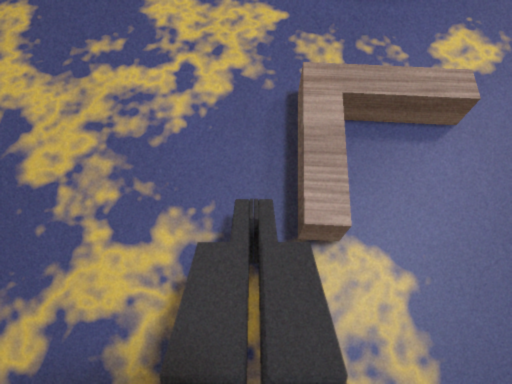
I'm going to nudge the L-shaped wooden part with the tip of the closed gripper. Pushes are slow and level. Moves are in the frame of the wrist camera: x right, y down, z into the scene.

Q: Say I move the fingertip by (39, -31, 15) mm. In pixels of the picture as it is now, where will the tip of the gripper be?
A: (329, 157)

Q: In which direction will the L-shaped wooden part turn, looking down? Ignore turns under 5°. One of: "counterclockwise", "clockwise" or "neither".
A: counterclockwise
